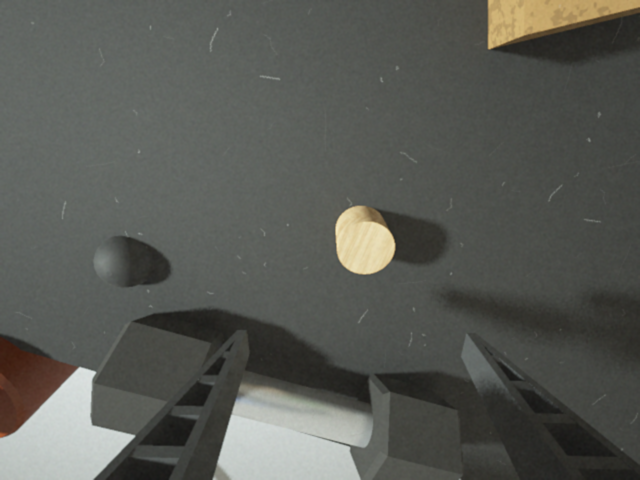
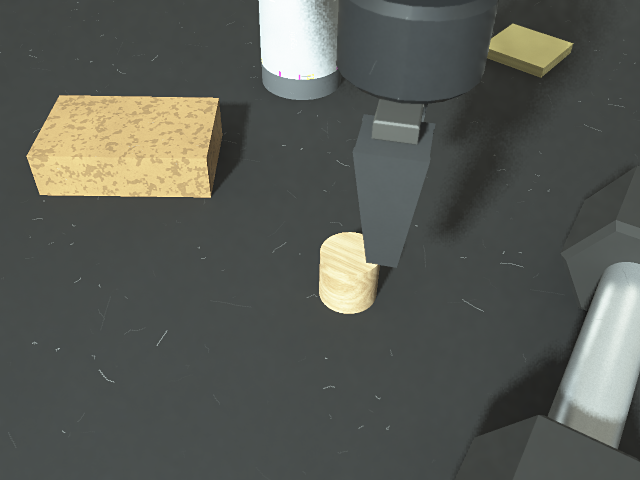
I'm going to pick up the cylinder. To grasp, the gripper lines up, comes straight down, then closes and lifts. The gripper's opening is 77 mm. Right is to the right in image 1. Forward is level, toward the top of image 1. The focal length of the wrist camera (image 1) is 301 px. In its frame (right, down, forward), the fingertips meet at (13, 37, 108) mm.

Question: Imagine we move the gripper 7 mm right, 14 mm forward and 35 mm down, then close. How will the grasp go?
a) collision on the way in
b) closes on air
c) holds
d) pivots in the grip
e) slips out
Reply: b
